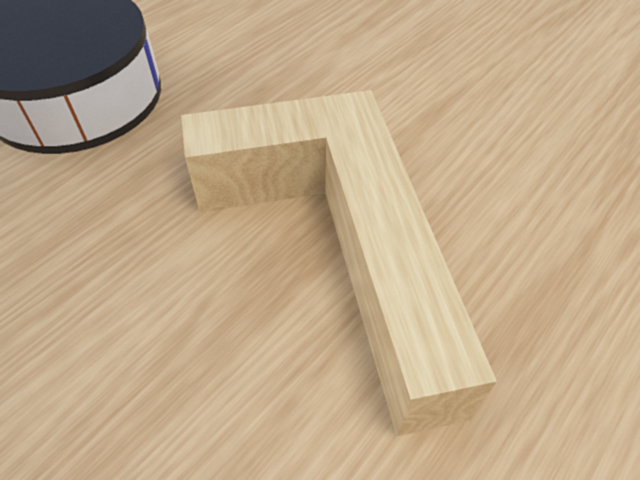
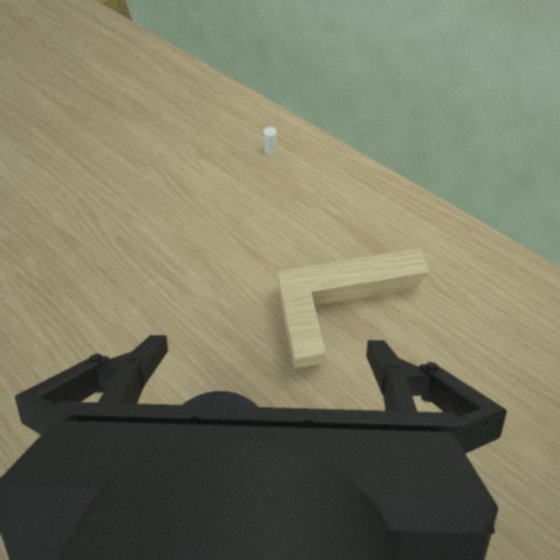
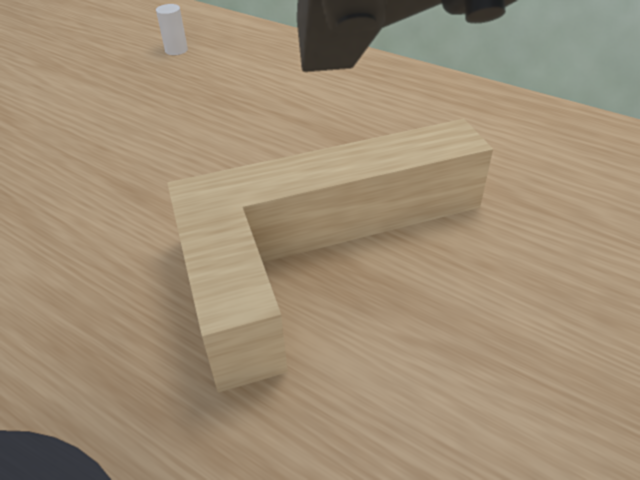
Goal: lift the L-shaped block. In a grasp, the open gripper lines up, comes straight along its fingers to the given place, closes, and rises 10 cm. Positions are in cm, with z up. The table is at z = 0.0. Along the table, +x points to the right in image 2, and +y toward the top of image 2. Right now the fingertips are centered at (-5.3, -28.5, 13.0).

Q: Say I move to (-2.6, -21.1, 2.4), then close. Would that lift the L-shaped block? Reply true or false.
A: true

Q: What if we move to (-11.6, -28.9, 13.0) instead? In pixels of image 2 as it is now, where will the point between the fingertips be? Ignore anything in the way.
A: (136, 354)

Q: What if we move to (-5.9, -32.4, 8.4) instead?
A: (257, 438)

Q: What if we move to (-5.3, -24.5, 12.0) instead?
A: (268, 283)

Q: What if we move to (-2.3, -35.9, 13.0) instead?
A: (339, 530)
